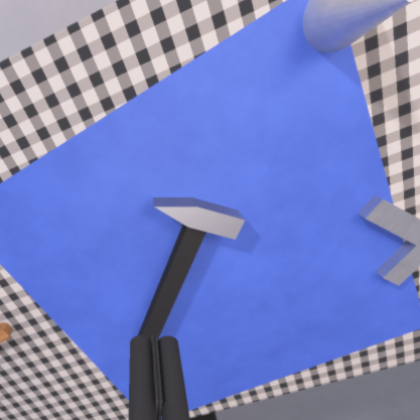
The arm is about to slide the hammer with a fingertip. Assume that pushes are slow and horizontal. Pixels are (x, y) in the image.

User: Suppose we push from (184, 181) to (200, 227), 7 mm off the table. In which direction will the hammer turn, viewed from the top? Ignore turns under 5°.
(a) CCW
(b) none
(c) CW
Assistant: b
